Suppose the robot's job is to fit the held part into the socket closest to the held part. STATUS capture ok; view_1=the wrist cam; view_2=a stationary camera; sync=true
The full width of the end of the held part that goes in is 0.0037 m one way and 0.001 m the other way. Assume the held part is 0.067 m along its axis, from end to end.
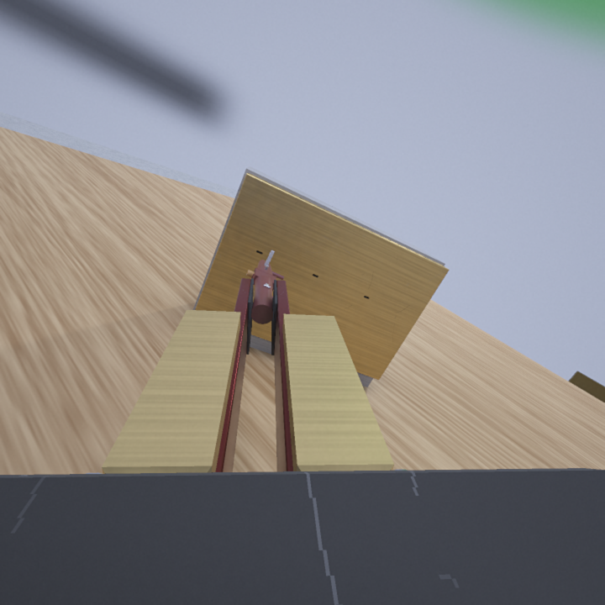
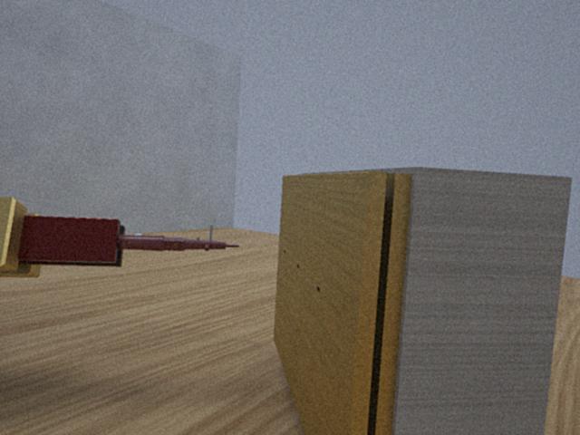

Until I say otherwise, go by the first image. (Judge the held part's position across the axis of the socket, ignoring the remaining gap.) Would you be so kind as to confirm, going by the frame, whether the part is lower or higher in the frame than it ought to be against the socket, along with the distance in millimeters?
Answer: Higher, 1.1 mm
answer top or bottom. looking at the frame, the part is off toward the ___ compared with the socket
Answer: top
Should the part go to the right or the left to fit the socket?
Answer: It should go to the left.
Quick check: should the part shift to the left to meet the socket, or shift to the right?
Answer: It should shift to the left.
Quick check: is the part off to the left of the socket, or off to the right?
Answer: It's off to the right.
